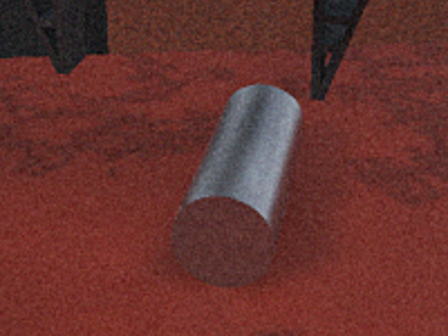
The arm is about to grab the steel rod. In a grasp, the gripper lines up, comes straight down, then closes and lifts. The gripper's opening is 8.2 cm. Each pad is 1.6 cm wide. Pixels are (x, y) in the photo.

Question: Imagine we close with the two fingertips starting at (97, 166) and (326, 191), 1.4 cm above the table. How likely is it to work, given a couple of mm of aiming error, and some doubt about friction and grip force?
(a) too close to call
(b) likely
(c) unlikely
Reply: b
